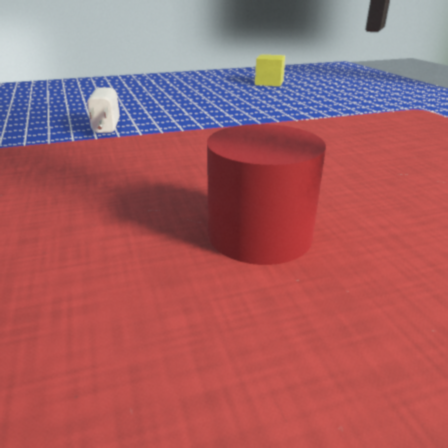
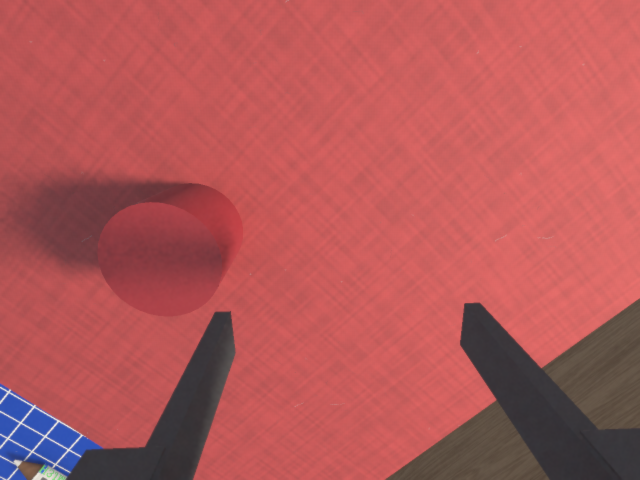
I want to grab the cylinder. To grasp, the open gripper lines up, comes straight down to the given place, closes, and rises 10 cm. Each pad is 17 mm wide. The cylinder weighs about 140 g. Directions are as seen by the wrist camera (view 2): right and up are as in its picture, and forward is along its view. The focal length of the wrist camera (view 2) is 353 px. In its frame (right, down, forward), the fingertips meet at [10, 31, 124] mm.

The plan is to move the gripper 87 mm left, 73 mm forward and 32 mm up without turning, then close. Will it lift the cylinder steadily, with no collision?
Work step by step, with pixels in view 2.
Open fingertips: [110, 240] and [254, 235]
Their height above the table: 28 mm
Way in: clear.
The fingers overlap it by 28 mm from their tips.
Width at the pads: 59 mm
Once gripped, the pads press on it head-on.
Weight: about 140 g
Center of mass: [180, 244], 4 mm horizontally from the middle of where it's gripped
The pads can hold that.
Answer: Yes.
